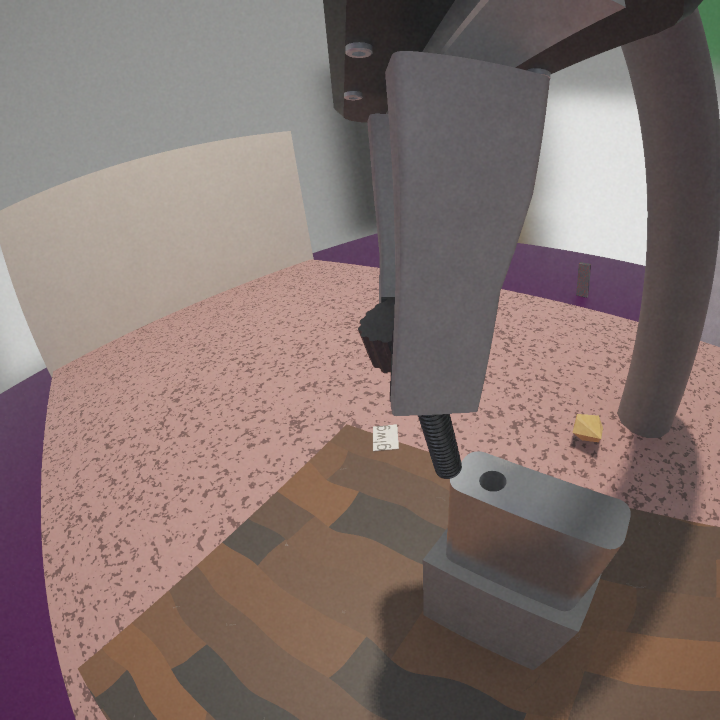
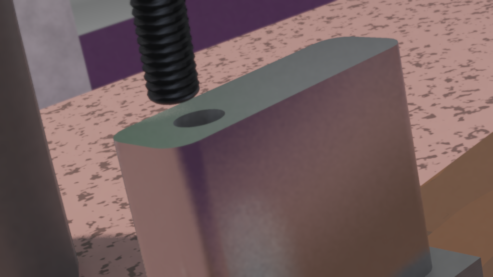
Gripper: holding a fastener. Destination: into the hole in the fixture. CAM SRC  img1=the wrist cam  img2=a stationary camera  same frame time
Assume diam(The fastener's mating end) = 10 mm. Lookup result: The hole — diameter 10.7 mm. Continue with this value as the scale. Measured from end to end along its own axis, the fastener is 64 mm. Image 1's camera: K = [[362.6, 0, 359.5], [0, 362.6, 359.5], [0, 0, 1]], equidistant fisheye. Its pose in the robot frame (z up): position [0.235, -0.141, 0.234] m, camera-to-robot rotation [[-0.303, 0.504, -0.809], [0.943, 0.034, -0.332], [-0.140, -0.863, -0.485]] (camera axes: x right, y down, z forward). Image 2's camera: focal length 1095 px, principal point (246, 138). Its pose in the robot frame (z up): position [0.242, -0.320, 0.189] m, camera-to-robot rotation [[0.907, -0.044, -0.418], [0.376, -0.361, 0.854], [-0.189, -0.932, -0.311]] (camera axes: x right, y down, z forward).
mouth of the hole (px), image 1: (492, 480)
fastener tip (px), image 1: (448, 468)
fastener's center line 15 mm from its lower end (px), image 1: (441, 442)
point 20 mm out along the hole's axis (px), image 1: (498, 443)
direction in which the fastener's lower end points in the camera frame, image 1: [0.33, 0.78, 0.53]
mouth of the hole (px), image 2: (199, 118)
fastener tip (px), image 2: (174, 93)
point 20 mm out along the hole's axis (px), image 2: (178, 22)
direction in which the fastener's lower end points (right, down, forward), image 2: [0.12, 0.86, 0.49]
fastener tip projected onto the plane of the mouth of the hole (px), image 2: (186, 147)
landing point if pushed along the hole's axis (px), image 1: (448, 487)
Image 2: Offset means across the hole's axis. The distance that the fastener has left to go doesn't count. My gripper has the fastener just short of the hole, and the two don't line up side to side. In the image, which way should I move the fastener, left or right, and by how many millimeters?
Right, 3.7 mm
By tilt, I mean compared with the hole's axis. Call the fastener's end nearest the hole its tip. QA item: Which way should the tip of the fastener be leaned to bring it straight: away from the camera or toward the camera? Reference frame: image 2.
The tip should be leaned 12° toward the camera.
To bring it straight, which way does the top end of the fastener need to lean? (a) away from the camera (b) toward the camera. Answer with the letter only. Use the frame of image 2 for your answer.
a
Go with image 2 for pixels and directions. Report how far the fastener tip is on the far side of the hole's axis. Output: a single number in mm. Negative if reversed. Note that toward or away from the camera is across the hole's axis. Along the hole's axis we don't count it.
-17.2
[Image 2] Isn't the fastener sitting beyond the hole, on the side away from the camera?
No
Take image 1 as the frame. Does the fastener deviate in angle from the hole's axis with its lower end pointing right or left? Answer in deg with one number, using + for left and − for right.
-9
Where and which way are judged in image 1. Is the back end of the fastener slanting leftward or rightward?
It slants leftward.
